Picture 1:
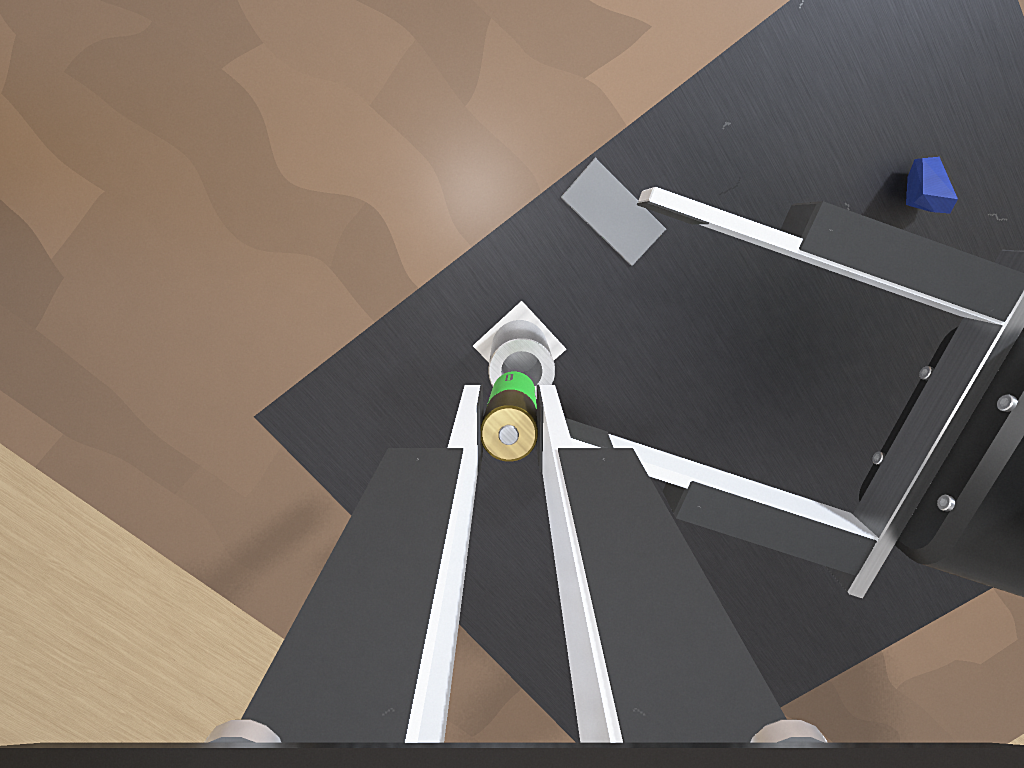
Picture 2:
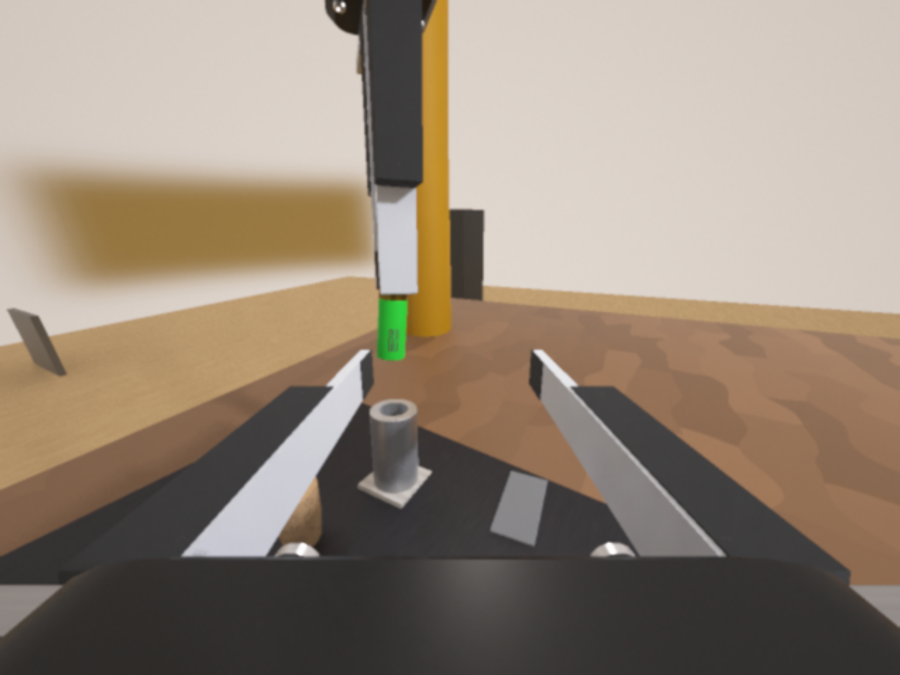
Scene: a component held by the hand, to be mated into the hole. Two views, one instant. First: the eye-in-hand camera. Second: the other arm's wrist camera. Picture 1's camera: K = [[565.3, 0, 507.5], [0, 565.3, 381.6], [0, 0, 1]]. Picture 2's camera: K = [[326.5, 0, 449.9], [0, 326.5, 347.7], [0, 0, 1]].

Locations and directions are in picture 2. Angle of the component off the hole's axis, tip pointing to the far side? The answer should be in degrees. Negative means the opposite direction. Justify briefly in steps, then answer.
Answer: If it were straight, the component would be seen about 72° from end-on
It's seen about 74° from end-on
Its back end leans 74 - 72 = 2° to the far side, so its tip points to the near side
Answer: -2

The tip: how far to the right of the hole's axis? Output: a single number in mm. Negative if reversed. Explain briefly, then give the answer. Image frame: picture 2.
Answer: Tip at (390, 357), hole at (393, 409)
Gap along the axis ≈ 28.4 mm
Pushed straight in, it lands at (392, 406)
Its miss has a component of 0.9 px left
Scale that way ≈ 1.88 px/mm
Offset = 0.9 / 1.88 = 0.5 mm
Answer: -0.5

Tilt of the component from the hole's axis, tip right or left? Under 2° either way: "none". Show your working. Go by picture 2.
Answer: Tip at (390, 357)
30 mm back along its center line: (393, 299)
If it were straight, that would be at (388, 299)
The difference has a component of 4.6 px right
At about 2.04 px/mm, that's 4.6 / 2.04 = 2.3 mm
Its back end leans asin(2.3 / 30) = 4° that way, so its tip points left
Answer: left

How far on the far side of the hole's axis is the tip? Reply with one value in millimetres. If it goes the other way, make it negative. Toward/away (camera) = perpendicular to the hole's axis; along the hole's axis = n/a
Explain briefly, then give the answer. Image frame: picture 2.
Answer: Picture 2: tip at (390, 357), hole at (393, 409)
Picture 1: tip at (513, 392), hole at (521, 371)
Let g be the gap along the axis, d the offset away from picture 2's camera, and s the offset to the right in picture 2
s ≈ -0.5 mm
In picture 2 it looks 26.7 mm out along the axis: 0.89 g + 0.46 d = 26.7
In picture 1 it looks -3.3 mm across the axis (right is positive): -0.97 d + 0.23 s = -3.3
Solving: g = 28.3 mm, d = 3.3 mm
Answer: 3.3
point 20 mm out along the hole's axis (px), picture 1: (523, 385)
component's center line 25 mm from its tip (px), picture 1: (511, 410)
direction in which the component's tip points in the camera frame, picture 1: [0.04, -0.18, 0.98]
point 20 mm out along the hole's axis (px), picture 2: (392, 374)
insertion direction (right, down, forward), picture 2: [-0.02, 0.96, 0.29]
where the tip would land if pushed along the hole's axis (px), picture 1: (513, 371)
